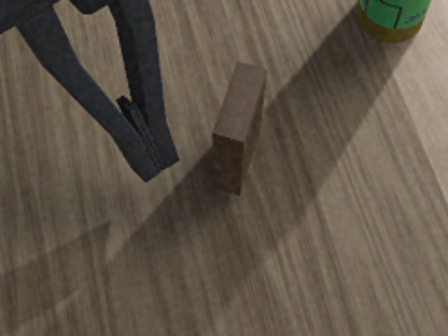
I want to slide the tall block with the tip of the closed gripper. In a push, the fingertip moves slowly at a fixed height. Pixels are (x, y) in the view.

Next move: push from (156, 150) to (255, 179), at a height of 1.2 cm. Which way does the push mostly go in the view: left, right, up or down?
right

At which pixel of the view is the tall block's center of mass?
(238, 131)

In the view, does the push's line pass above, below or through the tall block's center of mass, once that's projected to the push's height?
Below it

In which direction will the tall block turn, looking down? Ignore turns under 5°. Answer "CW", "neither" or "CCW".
CCW
